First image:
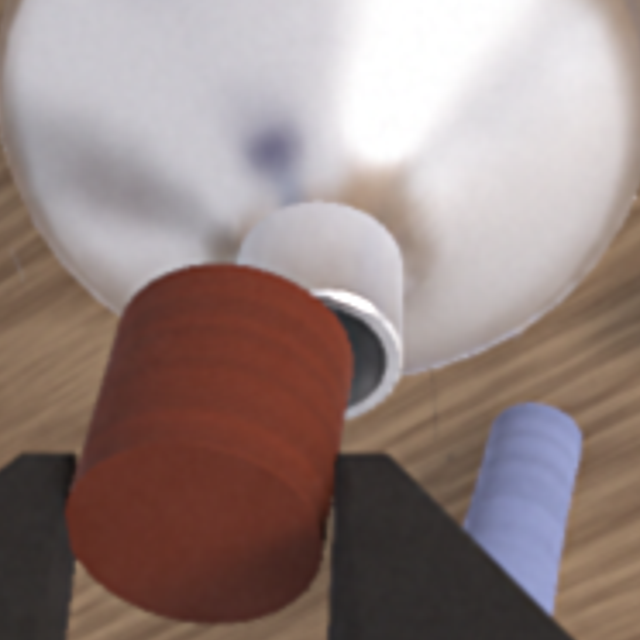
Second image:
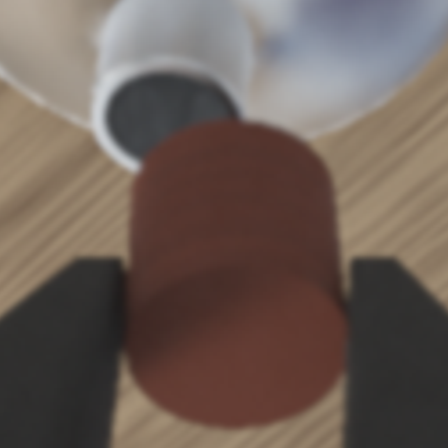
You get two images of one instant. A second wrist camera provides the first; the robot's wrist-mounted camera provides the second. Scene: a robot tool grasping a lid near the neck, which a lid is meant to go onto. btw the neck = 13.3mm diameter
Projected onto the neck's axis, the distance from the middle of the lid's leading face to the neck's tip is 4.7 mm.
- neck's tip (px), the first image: [315, 360]
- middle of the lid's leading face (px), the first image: [234, 353]
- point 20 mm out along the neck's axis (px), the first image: [307, 546]
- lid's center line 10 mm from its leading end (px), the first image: [213, 448]
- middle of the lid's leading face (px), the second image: [233, 199]
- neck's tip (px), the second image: [167, 121]
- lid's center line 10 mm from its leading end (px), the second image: [235, 276]
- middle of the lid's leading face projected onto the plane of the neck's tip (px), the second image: [236, 164]
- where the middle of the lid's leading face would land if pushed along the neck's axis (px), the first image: [238, 312]
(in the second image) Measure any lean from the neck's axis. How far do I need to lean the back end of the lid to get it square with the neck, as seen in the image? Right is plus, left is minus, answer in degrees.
-4.9°
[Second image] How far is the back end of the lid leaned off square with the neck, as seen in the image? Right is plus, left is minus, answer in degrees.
4.9°
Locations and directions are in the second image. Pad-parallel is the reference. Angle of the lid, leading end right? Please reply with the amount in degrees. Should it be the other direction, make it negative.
-5.3
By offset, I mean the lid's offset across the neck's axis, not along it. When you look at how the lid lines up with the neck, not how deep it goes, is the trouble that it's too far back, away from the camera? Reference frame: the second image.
Yes
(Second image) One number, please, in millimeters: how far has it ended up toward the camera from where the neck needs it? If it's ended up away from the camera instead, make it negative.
-3.7 mm
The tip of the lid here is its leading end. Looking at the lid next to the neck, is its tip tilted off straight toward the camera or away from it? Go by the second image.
Its tip is tilted off away from the camera.
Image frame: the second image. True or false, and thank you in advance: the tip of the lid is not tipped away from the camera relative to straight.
False
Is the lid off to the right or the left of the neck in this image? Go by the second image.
The right
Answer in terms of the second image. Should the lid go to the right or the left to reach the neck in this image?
The left
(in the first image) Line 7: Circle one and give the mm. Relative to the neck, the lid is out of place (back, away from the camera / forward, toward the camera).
Forward, toward the camera, 4.2 mm
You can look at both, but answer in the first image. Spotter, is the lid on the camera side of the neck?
Yes
